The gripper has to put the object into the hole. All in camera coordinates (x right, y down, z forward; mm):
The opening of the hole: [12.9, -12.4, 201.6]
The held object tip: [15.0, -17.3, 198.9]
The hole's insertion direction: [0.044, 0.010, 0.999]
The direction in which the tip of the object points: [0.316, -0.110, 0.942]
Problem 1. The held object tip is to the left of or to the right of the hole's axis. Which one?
right
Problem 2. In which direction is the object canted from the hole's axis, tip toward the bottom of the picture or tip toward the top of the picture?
up
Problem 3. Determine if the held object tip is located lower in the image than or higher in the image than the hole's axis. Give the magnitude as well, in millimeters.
higher, 4.9 mm
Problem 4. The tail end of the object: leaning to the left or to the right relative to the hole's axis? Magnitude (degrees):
left, 16 degrees
